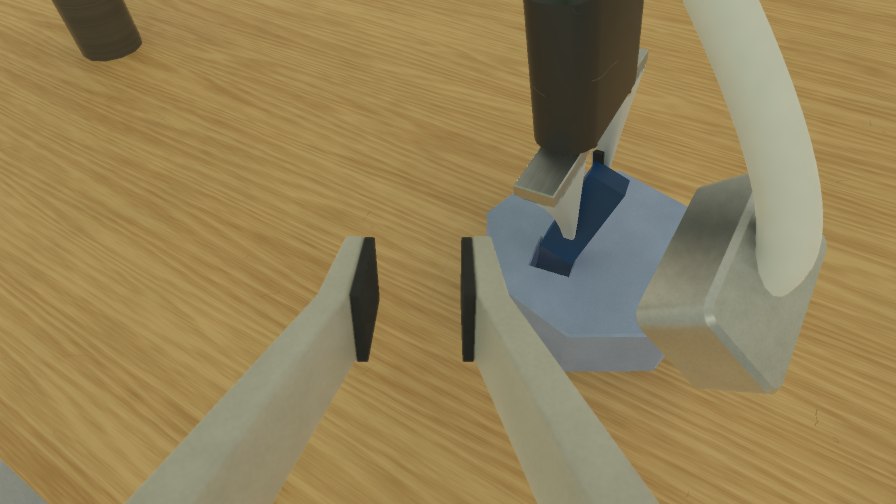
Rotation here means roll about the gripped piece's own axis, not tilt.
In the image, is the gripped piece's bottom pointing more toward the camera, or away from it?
away
